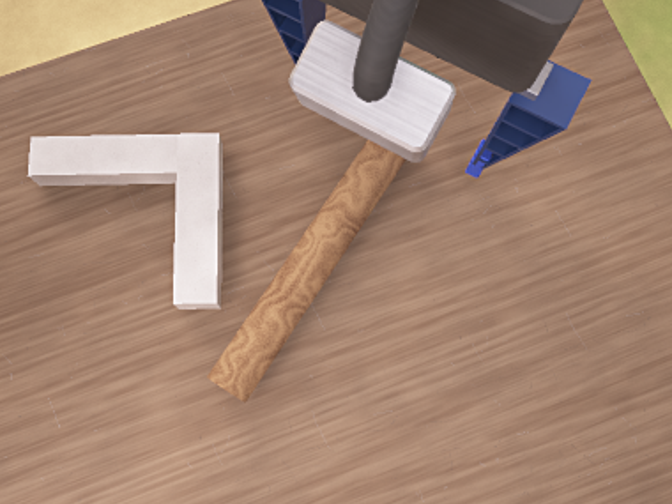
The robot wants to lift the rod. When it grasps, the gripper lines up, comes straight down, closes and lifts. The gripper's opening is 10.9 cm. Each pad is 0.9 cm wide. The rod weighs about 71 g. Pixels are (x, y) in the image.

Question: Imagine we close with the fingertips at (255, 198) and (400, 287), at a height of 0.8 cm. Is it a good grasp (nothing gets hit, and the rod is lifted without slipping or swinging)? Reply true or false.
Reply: true
